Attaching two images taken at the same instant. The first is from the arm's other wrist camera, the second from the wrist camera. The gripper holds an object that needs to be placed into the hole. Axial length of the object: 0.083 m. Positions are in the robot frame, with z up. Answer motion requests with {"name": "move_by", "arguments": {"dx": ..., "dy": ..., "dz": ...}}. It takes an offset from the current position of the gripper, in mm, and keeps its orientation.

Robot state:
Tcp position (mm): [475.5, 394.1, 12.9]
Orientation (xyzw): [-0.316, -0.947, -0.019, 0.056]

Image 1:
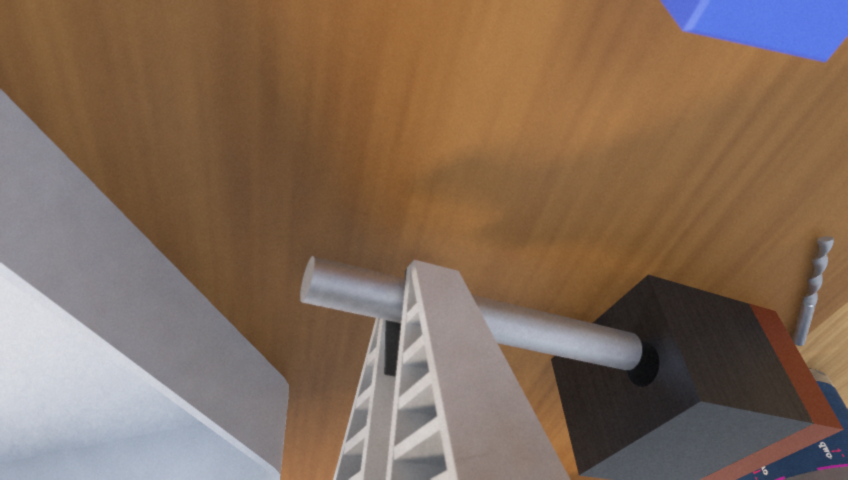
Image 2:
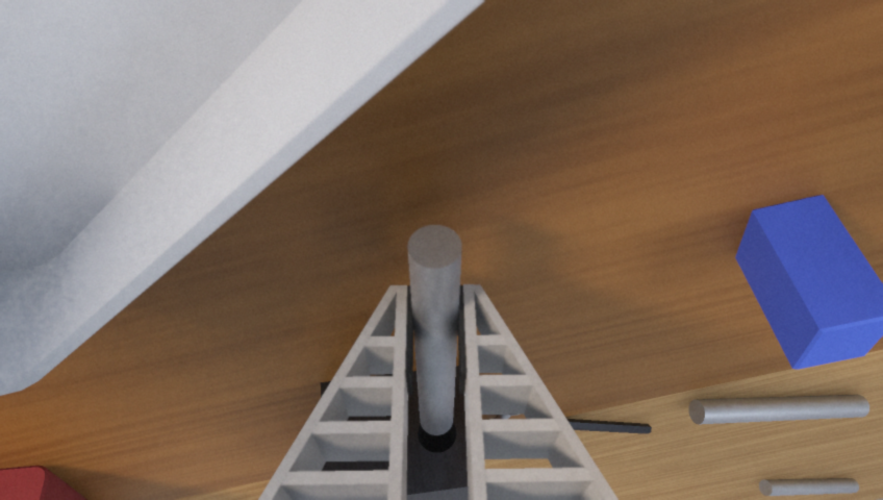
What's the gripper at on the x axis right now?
475.5 mm

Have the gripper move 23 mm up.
{"name": "move_by", "arguments": {"dx": 0.0, "dy": 0.0, "dz": 23.0}}
